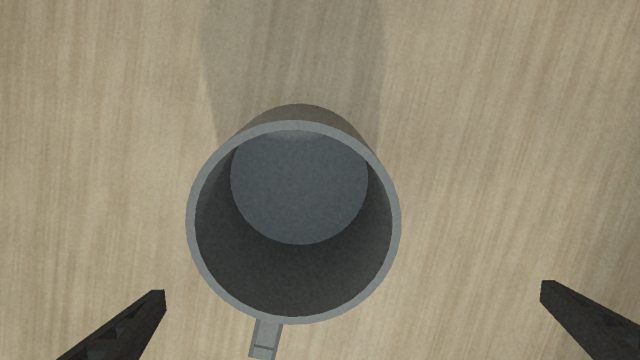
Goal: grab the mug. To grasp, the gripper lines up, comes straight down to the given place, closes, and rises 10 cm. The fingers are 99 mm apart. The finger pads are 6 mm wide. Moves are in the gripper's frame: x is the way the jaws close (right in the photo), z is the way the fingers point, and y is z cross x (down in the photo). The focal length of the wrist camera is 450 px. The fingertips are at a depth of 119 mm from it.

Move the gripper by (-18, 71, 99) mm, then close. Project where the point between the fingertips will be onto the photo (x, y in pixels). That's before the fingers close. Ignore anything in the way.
(301, 328)

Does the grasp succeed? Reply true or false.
false
